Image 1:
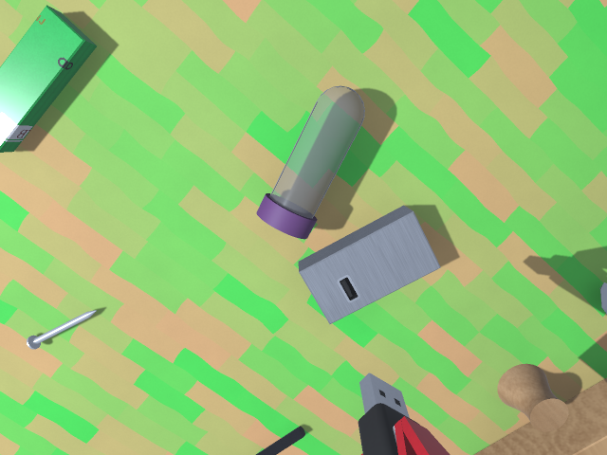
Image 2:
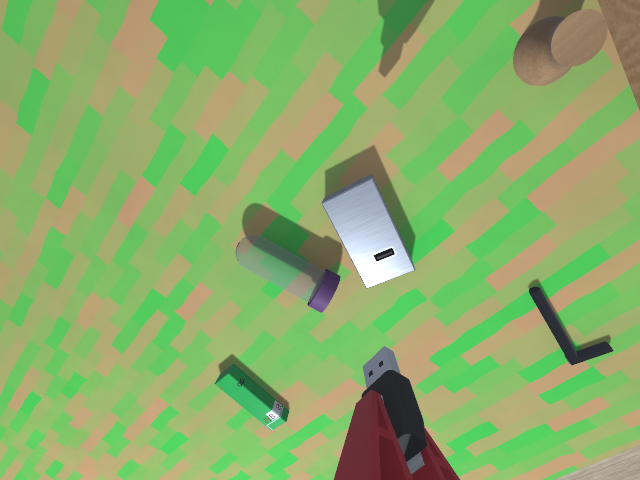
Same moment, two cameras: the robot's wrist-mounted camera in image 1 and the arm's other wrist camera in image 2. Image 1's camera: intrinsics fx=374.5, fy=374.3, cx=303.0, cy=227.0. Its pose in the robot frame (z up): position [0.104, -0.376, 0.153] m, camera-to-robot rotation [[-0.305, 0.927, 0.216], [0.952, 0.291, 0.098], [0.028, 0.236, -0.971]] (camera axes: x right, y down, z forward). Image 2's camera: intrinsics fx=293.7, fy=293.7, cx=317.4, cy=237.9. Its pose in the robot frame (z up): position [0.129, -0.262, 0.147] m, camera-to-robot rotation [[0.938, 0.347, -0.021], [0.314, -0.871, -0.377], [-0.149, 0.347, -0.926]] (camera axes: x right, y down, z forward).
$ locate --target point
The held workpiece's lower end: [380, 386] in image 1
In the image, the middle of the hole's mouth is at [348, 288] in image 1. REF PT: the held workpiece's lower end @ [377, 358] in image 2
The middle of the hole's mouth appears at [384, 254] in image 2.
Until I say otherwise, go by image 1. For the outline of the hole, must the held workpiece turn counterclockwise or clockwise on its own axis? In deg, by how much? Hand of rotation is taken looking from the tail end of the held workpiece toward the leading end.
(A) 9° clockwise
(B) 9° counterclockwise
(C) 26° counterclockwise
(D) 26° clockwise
D

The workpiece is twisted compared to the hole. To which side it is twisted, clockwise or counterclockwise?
Counterclockwise

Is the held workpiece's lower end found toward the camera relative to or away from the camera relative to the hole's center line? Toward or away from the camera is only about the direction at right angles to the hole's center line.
Toward

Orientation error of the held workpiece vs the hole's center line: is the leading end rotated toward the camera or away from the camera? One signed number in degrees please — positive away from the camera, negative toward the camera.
-8

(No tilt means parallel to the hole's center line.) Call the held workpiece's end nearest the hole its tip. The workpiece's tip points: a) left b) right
b

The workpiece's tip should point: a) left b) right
a
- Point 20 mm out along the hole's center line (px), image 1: [355, 306]
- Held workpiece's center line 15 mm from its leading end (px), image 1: [392, 434]
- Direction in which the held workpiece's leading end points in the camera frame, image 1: [0.00, -0.38, 0.93]
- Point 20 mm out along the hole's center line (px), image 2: [386, 269]
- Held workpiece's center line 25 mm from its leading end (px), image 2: [394, 427]
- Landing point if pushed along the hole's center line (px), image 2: [372, 259]
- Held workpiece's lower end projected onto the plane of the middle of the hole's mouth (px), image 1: [341, 276]

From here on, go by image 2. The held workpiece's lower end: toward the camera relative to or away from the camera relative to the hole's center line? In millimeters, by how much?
Away, 3 mm

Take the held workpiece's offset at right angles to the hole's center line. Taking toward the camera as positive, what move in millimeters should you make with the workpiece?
3 mm
